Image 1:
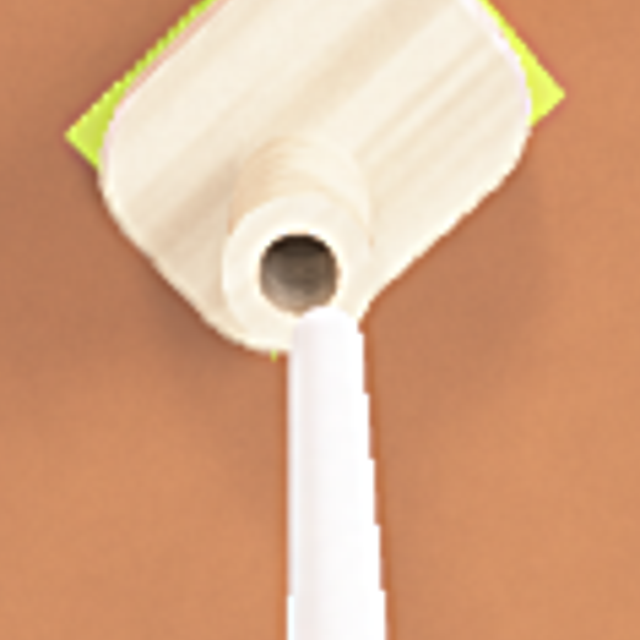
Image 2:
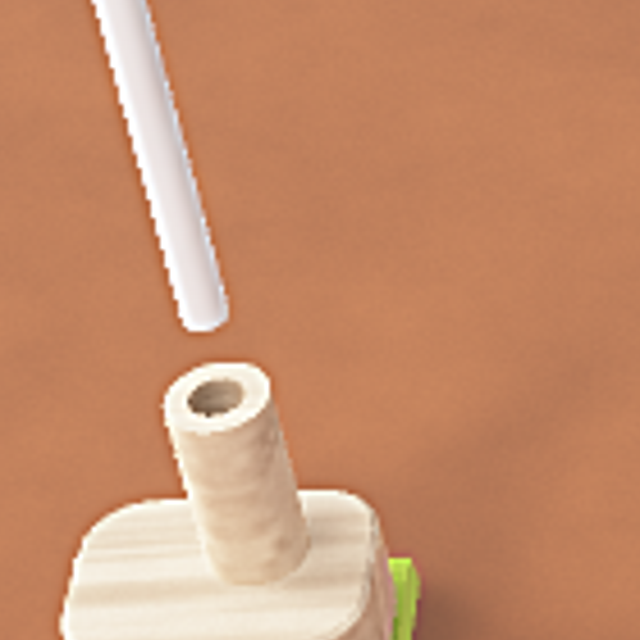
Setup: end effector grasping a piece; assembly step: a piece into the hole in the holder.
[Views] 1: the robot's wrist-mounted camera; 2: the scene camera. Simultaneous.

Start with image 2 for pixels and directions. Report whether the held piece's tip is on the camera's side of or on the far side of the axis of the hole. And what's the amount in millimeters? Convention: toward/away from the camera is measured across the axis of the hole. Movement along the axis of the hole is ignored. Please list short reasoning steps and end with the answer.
Image 2: tip at [206, 316], hole at [216, 397]
Image 1: tip at [325, 342], hole at [298, 274]
Let g be the gap along the axis, d the offset away from image 2's camera, and s the offset to the right in image 2
s ≈ 1.7 mm
In image 2 it looks 11.7 mm out along the axis: 0.79 g + 0.61 d = 11.7
In image 1 it looks 3.0 mm across the axis (right is positive): 0.89 d - 0.46 s = 3.0
Solving: g = 11.5 mm, d = 4.2 mm
=> far side, 4.2 mm
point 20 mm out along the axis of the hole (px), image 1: [295, 331]
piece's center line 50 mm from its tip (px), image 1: [332, 536]
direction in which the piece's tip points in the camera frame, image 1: [-0.02, -0.50, 0.87]
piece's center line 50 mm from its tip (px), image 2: [130, 37]
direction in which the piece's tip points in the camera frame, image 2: [0.22, 0.85, 0.48]
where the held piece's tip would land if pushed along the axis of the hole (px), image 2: [222, 376]
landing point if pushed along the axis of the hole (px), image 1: [325, 309]
